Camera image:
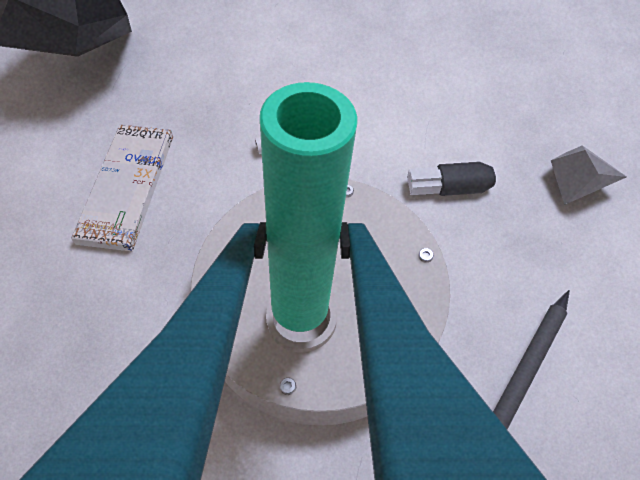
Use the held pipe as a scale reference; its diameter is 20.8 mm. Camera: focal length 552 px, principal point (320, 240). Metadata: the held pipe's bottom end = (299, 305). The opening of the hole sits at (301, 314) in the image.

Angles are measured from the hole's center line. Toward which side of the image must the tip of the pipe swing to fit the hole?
Right

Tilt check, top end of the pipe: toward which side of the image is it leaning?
Right

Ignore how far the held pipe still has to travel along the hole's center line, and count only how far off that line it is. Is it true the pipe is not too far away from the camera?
Yes

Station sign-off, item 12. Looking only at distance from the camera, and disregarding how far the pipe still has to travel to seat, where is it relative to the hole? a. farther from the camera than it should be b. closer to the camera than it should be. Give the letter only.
b

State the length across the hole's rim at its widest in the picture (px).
58

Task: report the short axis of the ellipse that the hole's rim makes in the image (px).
53

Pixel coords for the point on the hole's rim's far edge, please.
(299, 288)

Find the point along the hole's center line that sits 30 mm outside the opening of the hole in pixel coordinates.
(299, 281)

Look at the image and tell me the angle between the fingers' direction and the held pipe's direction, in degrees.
54.3

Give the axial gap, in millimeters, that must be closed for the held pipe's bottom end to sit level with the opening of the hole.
18.5 mm

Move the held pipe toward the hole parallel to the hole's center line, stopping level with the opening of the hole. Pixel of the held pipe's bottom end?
(301, 324)
